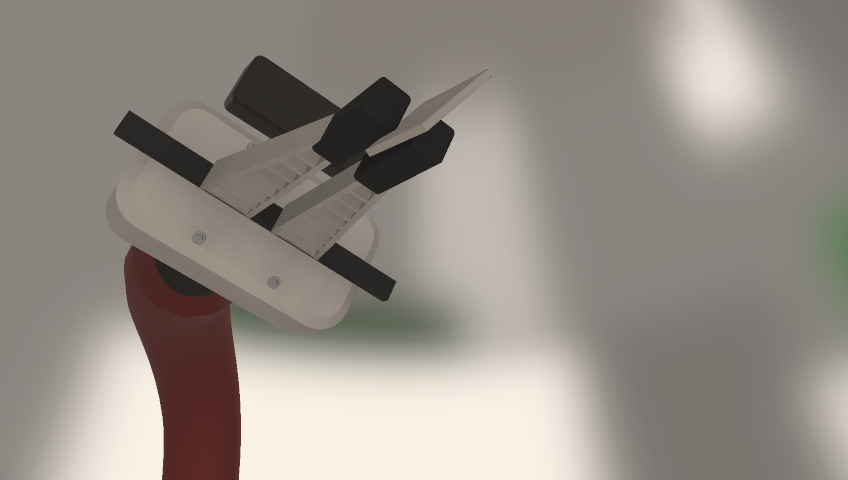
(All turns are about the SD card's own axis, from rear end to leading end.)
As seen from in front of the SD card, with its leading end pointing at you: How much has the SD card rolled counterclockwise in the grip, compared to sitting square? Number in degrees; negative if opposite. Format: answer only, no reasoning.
-20
